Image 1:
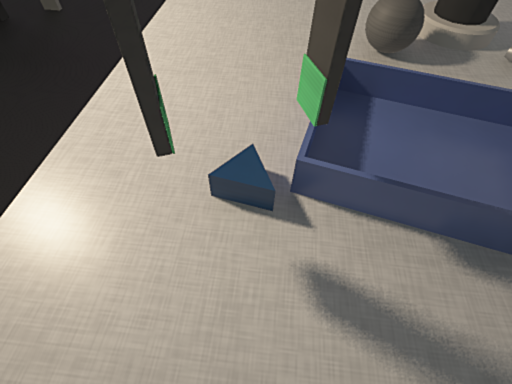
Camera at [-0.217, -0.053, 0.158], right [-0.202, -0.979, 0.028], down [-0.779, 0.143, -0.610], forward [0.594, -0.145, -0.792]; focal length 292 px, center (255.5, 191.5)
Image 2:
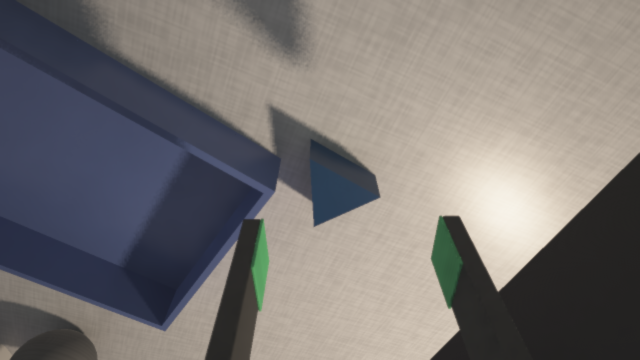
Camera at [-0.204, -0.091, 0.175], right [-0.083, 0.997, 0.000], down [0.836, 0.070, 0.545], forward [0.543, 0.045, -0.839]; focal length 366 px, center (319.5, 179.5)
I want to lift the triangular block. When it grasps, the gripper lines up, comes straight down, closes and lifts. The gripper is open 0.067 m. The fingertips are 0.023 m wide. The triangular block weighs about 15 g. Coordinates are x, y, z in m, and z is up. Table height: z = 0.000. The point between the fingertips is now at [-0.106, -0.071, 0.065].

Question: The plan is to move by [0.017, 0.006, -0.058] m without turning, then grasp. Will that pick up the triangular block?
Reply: Yes.

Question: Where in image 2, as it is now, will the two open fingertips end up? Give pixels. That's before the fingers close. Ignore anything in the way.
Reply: [289, 193] and [409, 191]

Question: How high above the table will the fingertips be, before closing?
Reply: 0.007 m
